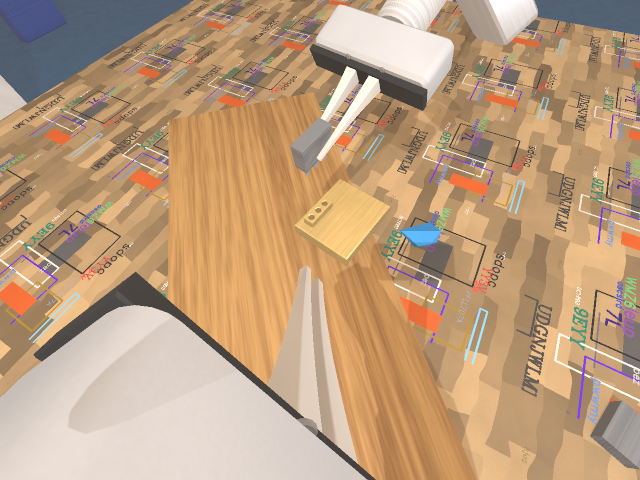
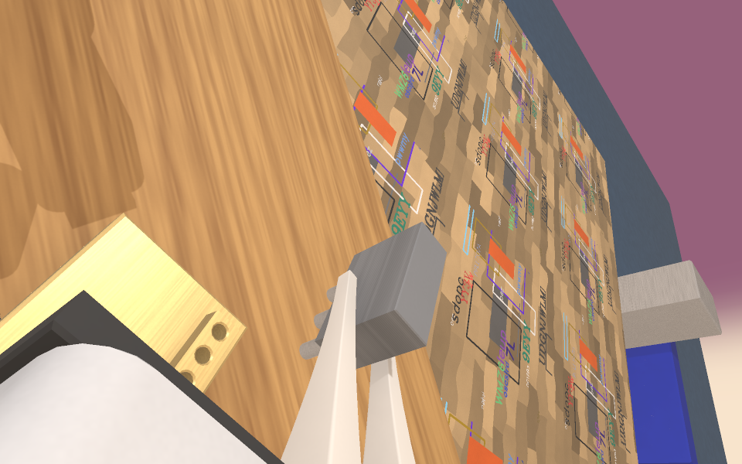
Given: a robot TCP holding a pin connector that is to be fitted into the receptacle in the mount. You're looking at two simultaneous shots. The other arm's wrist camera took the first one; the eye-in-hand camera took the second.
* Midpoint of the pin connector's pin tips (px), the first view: (315, 165)
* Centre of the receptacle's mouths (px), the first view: (318, 209)
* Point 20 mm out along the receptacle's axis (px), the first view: (317, 198)
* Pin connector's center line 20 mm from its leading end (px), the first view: (313, 151)
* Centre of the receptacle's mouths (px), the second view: (203, 355)
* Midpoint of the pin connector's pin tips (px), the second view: (319, 321)
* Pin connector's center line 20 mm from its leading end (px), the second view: (367, 301)
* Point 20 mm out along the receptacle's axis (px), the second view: (231, 347)
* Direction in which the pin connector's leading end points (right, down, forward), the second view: [-0.75, 0.39, 0.53]
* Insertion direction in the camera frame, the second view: [-0.73, 0.30, 0.62]
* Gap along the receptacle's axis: 69 mm
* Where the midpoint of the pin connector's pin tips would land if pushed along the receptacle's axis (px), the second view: (203, 355)
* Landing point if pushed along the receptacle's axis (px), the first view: (318, 209)

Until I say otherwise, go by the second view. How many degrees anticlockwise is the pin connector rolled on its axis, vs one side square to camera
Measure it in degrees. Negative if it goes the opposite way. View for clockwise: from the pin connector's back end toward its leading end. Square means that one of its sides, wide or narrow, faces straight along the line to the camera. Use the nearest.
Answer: 32

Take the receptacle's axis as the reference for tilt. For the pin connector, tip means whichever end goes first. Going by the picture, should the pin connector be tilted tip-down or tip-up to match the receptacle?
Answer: tip-up

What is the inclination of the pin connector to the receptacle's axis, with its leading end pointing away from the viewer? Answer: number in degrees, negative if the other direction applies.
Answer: -5

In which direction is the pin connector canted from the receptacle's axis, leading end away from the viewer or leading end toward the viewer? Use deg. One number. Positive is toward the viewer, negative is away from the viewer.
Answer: 5

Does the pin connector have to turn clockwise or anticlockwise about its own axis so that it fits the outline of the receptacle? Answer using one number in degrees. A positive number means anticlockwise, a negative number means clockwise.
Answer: 1

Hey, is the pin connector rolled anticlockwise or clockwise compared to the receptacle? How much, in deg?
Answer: 1 degree clockwise
